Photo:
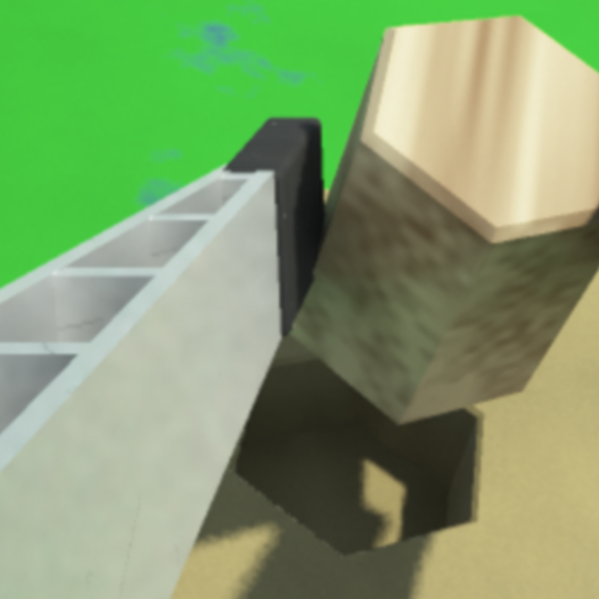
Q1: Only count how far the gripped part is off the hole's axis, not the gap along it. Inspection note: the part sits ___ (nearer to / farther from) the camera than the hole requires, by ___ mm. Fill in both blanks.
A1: Farther from, 9 mm

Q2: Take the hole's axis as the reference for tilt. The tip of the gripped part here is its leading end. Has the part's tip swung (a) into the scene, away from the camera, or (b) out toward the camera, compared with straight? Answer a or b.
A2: a

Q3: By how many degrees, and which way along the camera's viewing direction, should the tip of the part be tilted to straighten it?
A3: 12° toward the camera

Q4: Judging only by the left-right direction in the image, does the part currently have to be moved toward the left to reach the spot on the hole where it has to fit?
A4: Yes

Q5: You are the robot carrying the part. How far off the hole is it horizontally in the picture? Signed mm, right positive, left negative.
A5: +1 mm

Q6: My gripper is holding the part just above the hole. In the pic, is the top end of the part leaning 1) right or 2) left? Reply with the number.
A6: 1

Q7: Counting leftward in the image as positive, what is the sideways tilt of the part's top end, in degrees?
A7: -4°
